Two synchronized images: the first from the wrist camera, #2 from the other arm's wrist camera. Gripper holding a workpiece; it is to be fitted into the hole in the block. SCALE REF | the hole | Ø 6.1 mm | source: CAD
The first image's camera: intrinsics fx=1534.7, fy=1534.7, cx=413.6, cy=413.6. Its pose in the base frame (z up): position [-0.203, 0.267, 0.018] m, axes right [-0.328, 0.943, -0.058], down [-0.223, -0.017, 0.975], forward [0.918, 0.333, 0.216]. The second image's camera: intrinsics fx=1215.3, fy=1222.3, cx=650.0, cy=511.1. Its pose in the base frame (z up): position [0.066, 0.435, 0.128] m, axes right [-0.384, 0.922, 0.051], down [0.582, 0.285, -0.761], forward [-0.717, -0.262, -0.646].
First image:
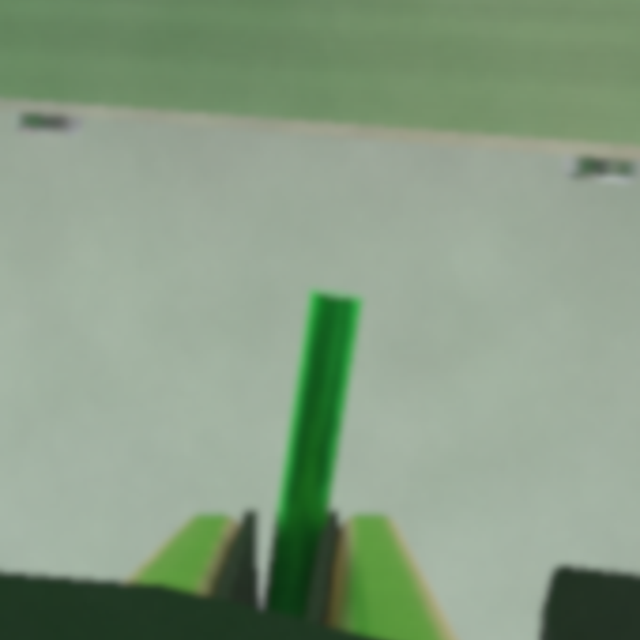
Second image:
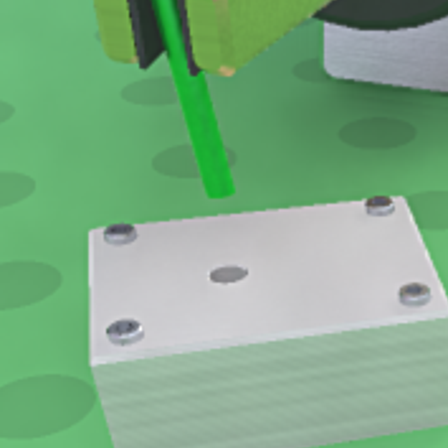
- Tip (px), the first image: (336, 293)
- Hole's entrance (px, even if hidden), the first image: (331, 124)
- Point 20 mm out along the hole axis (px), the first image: (320, 357)
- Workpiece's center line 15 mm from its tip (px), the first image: (310, 462)
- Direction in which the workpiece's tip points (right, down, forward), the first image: [0.16, -0.97, -0.17]
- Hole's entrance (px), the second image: (227, 273)
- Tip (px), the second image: (221, 193)
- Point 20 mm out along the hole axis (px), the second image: (205, 160)
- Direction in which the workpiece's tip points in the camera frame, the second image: [0.05, 0.80, 0.60]
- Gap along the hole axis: 14.2 mm
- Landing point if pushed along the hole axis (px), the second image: (235, 271)
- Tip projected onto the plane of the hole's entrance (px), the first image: (344, 125)

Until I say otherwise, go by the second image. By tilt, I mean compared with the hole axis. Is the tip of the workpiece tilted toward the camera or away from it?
toward

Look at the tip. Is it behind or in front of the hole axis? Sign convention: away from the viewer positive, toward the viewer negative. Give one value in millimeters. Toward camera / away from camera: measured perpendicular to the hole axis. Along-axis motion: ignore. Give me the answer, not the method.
0.2

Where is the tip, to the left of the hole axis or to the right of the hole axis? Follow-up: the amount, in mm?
1.3 mm right

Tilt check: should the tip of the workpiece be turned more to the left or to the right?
left

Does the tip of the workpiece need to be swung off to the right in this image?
No.
